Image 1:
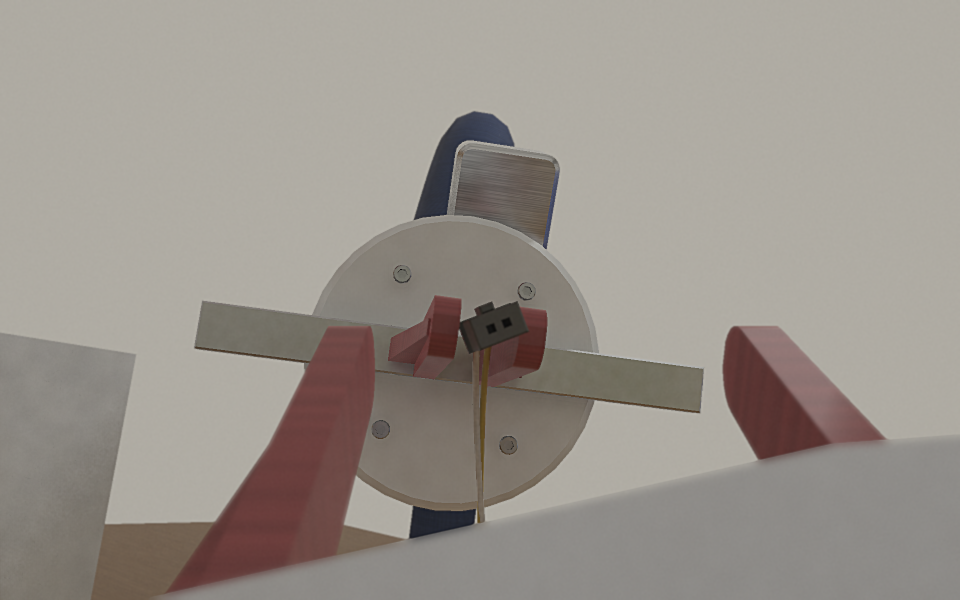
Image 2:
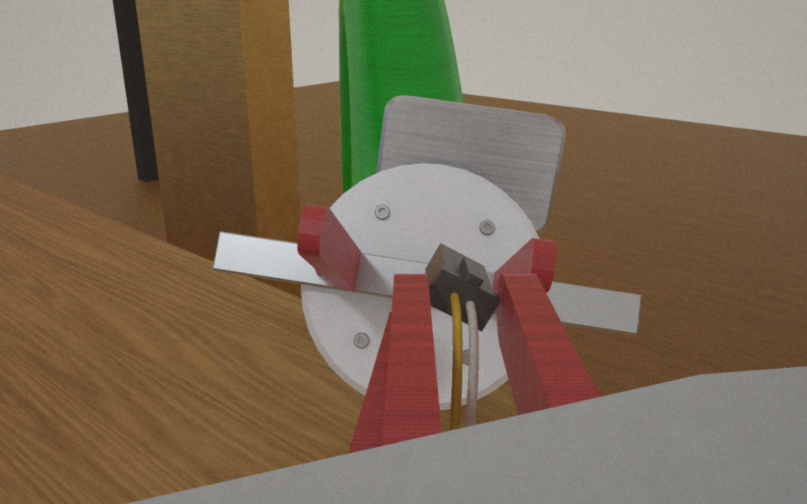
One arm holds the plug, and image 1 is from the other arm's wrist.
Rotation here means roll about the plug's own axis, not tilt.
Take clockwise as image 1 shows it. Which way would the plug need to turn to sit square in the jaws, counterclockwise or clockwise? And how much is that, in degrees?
Clockwise, 28°
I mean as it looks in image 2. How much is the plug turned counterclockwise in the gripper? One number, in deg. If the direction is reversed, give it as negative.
-28
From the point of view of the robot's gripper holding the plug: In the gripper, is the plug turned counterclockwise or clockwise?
Clockwise
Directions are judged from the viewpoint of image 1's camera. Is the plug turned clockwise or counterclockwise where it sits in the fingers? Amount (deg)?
Counterclockwise, 28°
